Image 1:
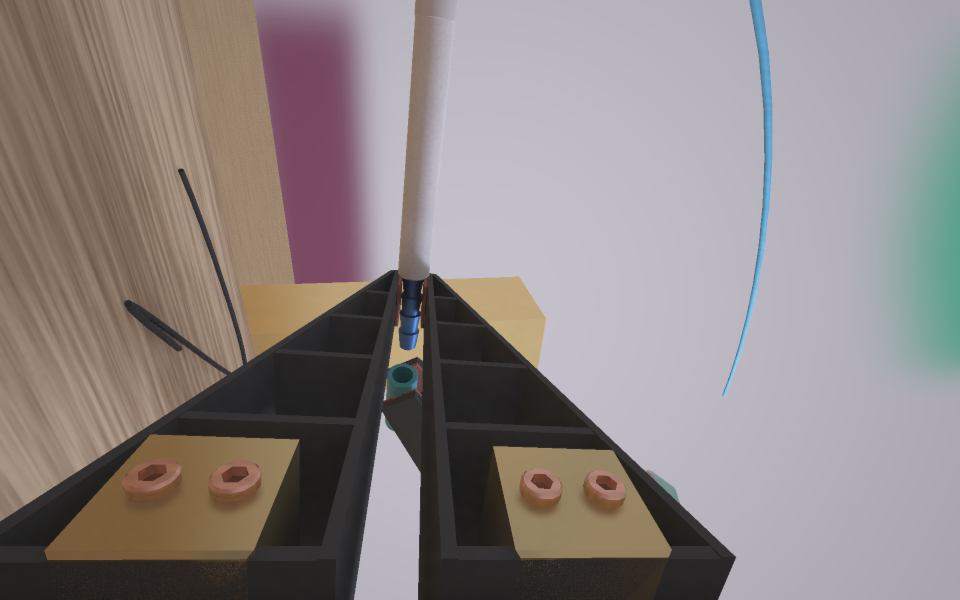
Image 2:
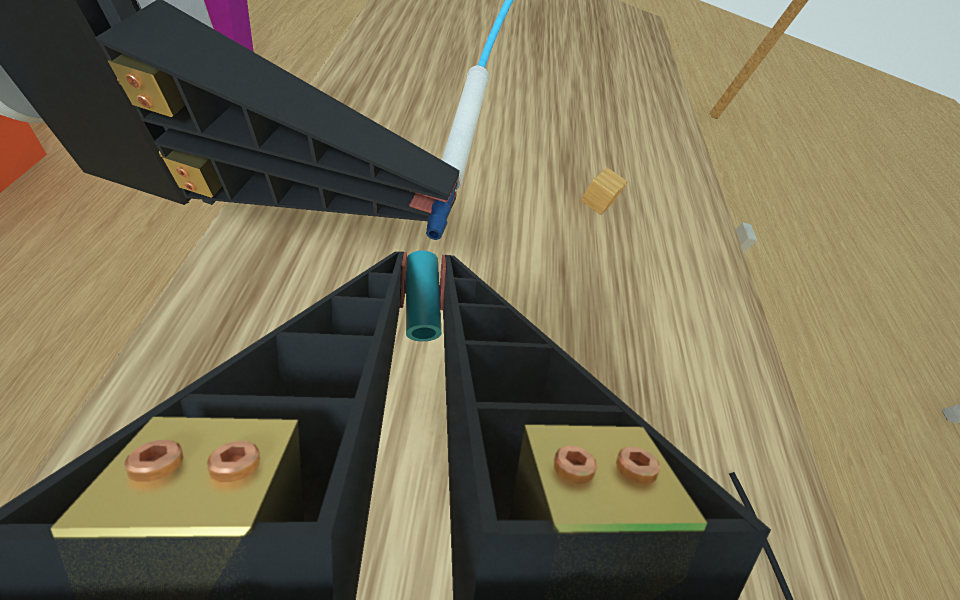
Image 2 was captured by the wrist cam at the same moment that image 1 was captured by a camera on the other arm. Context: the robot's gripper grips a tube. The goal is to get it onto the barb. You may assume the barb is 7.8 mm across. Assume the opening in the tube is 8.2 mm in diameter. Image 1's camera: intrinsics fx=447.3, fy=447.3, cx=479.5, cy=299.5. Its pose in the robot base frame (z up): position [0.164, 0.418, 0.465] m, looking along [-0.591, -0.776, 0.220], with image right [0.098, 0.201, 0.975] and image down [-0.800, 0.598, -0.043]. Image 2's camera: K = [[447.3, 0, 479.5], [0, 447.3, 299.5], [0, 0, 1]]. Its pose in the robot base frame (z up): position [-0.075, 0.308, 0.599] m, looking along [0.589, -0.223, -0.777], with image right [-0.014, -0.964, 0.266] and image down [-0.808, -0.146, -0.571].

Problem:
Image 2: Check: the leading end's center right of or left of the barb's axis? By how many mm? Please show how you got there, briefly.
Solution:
Leading end at [422, 259], barb at [433, 234]
Gap along the axis ≈ 12.3 mm
Pushed straight on, it lands at [429, 235]
Its miss has a component of 4.4 px left
Scale that way ≈ 2.63 px/mm
Offset = 4.4 / 2.63 = 1.7 mm
=> 1.7 mm left
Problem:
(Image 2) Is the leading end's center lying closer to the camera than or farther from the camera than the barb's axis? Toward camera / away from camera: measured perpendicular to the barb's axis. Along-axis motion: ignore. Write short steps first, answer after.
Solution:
Image 2: leading end at [422, 259], barb at [433, 234]
Image 1: leading end at [402, 374], barb at [407, 345]
Let g be the gap along the axis, d the offset away from image 2's camera, and s the offset to the right in image 2
s ≈ -1.7 mm
In image 2 it looks 10.2 mm out along the axis: 0.76 g + 0.65 d = 10.2
In image 1 it looks -1.0 mm across the axis (right is positive): -0.99 d - 0.13 s = -1.0
Solving: g = 12.4 mm, d = 1.2 mm
=> farther
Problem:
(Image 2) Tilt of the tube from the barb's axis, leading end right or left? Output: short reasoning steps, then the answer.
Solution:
Leading end at [422, 259]
30 mm back along its center line: [423, 331]
If it were straight, that would be at [401, 329]
The difference has a component of 21.6 px right
At about 3.02 px/mm, that's 21.6 / 3.02 = 7.2 mm
Its rear end leans asin(7.2 / 30) = 14° that way, so its leading end points left
=> left
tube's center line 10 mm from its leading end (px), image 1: [401, 390]
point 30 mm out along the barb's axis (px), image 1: [402, 406]
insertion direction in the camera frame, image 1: [0.14, -0.88, -0.45]
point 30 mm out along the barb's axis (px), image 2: [415, 298]
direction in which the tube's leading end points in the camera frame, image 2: [-0.09, -0.84, 0.53]
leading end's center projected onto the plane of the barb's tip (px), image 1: [404, 348]
